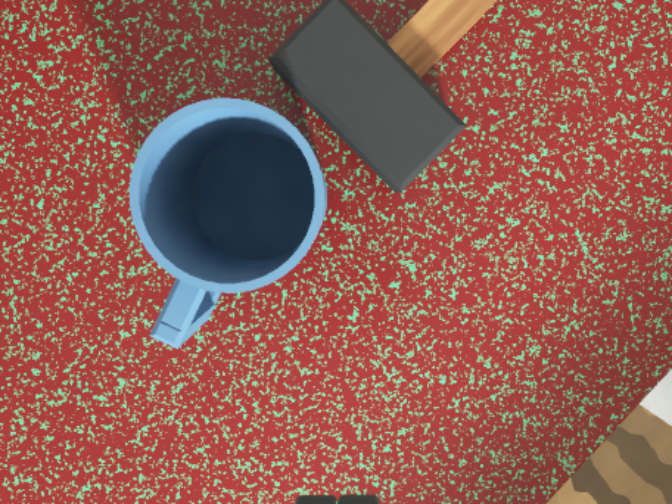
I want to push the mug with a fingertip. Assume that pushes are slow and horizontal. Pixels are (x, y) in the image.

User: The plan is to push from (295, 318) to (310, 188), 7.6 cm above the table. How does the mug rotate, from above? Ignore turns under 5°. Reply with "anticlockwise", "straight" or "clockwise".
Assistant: anticlockwise
